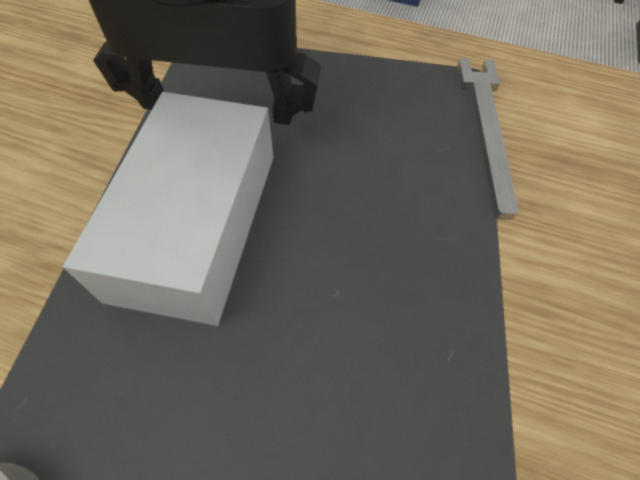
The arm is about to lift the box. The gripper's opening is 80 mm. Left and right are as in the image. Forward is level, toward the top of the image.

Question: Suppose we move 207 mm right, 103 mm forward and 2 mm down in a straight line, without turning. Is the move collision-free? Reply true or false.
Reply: true
